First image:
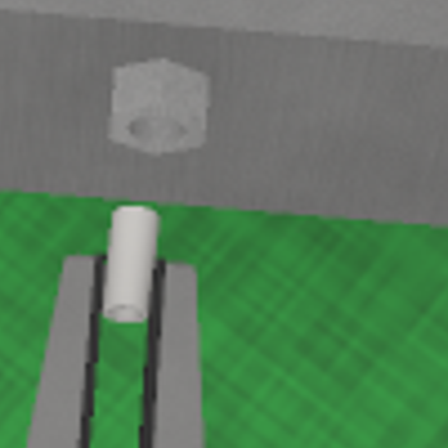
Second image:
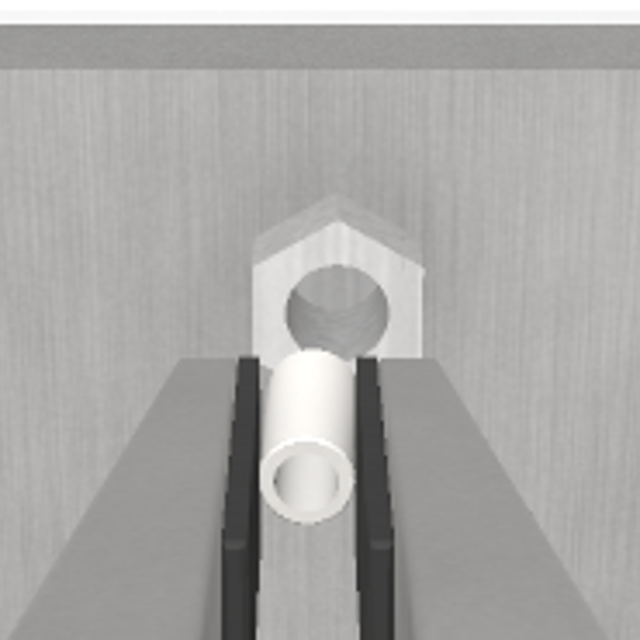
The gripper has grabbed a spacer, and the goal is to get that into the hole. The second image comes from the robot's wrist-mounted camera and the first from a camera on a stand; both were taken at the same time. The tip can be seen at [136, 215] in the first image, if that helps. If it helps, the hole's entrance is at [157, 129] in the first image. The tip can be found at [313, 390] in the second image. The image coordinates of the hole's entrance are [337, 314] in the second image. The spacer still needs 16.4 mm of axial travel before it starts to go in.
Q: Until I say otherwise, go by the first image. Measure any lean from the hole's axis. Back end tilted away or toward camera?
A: away

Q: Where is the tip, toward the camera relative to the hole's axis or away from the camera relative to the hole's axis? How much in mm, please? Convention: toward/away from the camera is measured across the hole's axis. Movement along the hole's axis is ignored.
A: away, 1 mm

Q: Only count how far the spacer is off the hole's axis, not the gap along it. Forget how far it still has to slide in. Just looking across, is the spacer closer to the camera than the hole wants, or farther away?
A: farther away

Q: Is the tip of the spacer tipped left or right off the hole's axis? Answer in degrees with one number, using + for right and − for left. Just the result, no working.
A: 2

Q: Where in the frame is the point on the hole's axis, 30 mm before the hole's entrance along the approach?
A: [144, 286]

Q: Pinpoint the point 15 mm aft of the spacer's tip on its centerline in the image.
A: [126, 296]

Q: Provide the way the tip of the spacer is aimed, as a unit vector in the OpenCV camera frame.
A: [0.08, -0.81, 0.57]

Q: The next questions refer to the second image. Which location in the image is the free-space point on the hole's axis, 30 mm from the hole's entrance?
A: [341, 438]

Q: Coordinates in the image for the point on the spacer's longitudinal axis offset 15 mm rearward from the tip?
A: [307, 465]

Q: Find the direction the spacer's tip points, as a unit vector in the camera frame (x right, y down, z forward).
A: [0.03, -0.41, 0.91]

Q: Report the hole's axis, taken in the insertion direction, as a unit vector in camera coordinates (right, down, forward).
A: [0.00, -0.38, 0.93]

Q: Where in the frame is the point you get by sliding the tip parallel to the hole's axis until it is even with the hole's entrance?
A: [312, 325]

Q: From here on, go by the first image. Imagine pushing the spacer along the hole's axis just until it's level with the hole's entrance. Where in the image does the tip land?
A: [142, 131]
